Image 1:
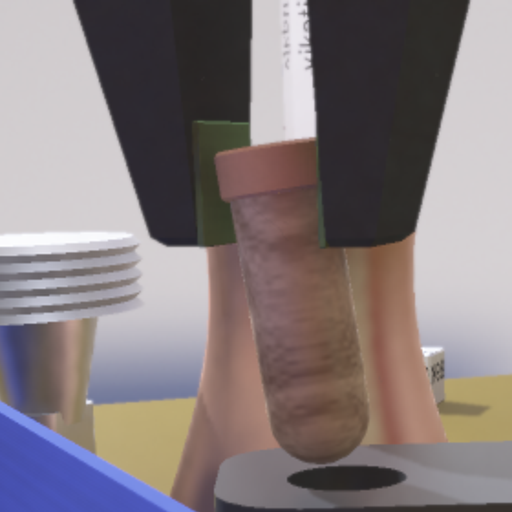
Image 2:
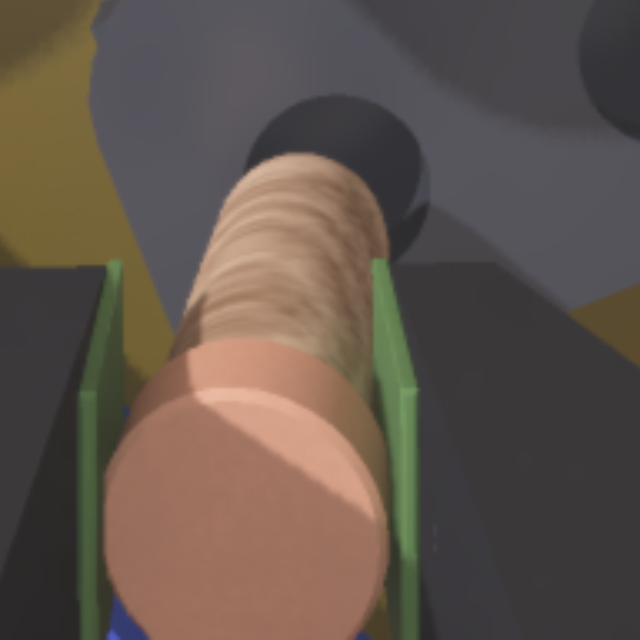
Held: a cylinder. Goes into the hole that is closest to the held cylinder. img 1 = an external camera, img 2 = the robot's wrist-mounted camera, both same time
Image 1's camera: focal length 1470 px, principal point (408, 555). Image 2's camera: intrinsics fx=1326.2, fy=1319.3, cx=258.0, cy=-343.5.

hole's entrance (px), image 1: (346, 477)
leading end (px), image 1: (327, 462)
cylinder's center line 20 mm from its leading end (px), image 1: (304, 324)
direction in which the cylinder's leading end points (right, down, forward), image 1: [0.15, 0.96, 0.24]
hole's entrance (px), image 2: (336, 188)
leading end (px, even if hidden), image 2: (309, 209)
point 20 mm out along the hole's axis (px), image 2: (354, 290)
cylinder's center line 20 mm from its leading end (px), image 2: (285, 321)
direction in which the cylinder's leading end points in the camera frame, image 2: [0.13, -0.01, 0.99]
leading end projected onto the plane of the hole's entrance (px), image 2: (308, 199)
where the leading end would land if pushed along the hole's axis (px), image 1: (327, 478)
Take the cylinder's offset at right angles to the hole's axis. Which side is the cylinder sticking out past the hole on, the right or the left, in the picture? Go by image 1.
left
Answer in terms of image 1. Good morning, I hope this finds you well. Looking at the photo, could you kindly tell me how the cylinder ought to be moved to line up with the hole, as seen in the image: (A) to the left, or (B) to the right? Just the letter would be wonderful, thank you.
B
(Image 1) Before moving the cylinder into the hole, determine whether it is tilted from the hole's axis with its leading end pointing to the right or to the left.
right
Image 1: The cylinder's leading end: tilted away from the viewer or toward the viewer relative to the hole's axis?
toward
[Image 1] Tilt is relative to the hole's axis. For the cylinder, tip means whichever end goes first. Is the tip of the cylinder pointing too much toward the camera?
Yes
